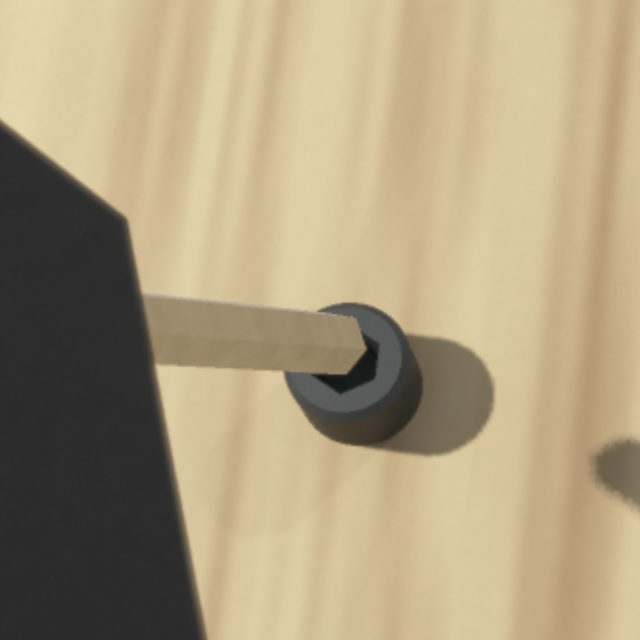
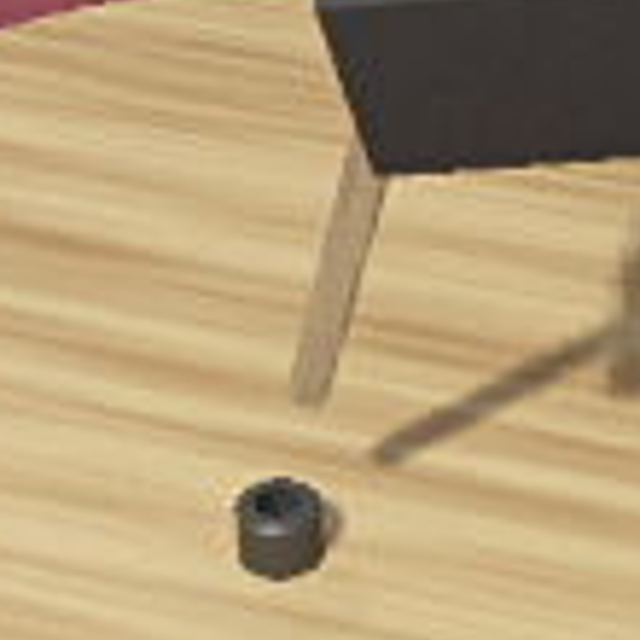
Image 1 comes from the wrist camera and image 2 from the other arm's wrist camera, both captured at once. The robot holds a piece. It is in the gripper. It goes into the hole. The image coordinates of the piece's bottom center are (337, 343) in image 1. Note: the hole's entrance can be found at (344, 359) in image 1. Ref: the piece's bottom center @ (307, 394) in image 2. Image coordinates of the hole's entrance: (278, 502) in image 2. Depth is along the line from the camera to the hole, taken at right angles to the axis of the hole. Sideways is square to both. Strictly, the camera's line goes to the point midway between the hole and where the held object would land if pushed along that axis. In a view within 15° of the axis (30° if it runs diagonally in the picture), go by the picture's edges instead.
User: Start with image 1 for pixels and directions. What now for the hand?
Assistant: Tilt the piece's back end 19° to the right and 8° away from the viewer, pivoting on its bottom. Roll it 22° clockwise, as seen from its back end. Shift the piece 3 mm away from the viewer. Then guide it straight in.
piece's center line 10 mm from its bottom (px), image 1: (241, 336)
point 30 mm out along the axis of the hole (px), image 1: (208, 112)
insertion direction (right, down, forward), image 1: [0.38, 0.34, 0.86]
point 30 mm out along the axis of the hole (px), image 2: (253, 138)
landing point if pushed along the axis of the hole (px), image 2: (313, 496)
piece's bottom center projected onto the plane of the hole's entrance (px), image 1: (369, 401)
